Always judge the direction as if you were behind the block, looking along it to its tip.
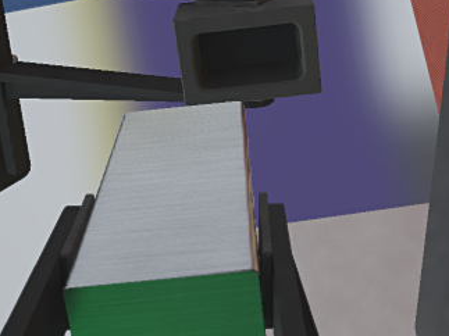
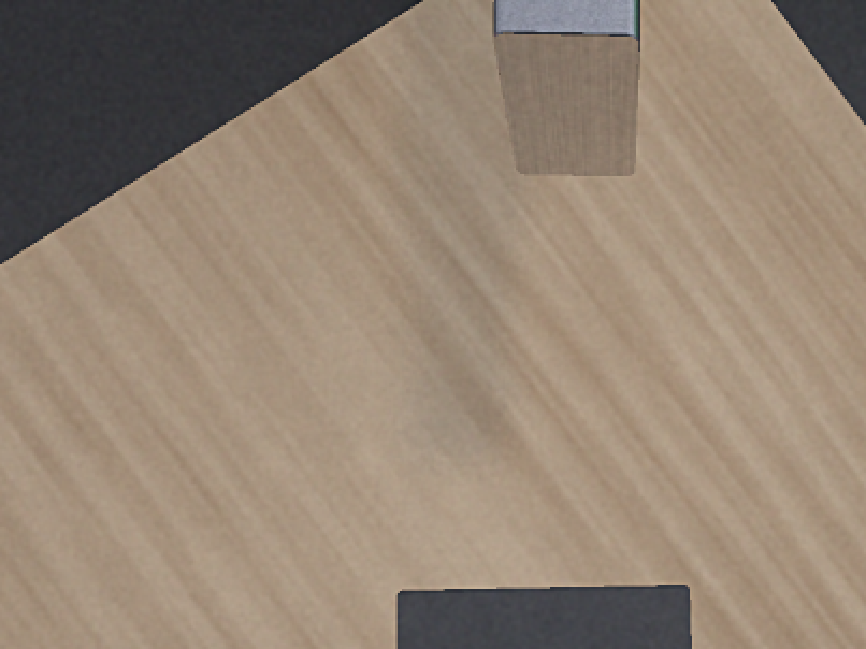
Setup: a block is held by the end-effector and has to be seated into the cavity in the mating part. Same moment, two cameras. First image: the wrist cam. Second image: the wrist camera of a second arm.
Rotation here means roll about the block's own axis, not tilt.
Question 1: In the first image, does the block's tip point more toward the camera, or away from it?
Away
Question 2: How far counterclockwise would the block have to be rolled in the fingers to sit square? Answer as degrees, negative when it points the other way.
-5
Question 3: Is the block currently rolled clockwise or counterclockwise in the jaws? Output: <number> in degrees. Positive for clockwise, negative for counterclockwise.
-5
